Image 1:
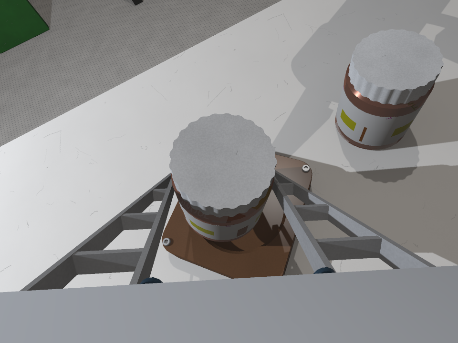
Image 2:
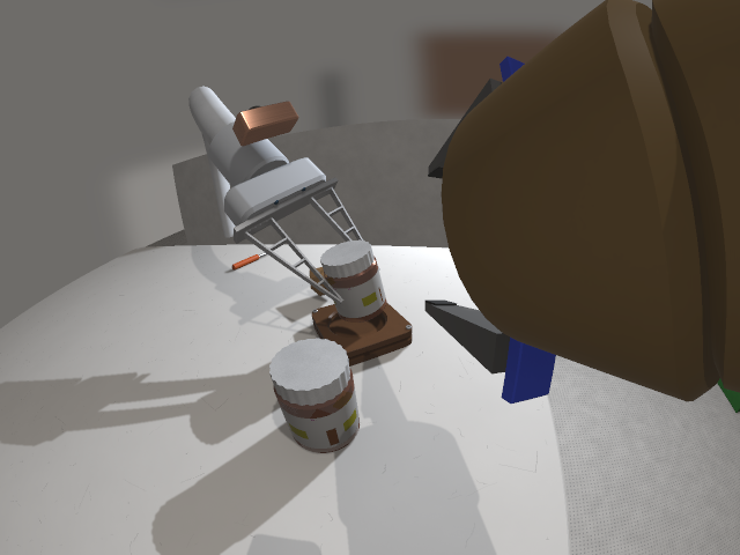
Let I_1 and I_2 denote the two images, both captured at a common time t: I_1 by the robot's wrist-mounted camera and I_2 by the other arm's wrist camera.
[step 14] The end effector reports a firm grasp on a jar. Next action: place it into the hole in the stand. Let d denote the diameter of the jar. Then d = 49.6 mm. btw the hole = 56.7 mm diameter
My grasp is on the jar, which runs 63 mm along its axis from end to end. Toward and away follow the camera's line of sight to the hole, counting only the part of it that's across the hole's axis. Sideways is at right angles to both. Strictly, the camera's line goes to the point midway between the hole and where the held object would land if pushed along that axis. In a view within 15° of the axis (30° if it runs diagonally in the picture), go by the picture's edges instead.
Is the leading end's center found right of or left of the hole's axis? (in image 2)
Right
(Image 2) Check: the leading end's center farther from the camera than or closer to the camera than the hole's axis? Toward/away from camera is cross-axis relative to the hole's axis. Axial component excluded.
Farther
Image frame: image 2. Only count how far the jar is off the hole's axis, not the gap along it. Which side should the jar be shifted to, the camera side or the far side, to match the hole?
The camera side, 6.5 mm.
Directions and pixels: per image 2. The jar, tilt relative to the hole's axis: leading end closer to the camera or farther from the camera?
Farther
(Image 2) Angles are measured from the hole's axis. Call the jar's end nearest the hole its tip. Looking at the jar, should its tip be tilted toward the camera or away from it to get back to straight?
toward
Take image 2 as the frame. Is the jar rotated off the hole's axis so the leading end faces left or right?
Right
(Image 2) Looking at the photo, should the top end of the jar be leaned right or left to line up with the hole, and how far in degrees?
Right, 10°
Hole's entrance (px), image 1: [239, 206]
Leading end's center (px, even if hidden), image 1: [222, 202]
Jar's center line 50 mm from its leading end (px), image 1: [223, 169]
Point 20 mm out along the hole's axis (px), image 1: [234, 195]
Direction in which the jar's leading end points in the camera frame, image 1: [-0.02, 0.41, 0.91]
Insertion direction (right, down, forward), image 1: [0.17, 0.44, 0.88]
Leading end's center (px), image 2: [362, 307]
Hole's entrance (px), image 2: [356, 319]
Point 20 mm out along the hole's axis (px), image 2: [354, 302]
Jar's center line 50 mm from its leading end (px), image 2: [349, 264]
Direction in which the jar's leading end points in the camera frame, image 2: [0.23, 0.83, 0.50]
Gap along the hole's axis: 9.4 mm
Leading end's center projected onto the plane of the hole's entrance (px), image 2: [363, 315]
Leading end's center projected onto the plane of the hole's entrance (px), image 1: [225, 207]
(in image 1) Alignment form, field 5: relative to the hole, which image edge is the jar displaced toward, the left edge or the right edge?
Left edge
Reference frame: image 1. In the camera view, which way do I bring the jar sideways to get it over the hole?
To the right
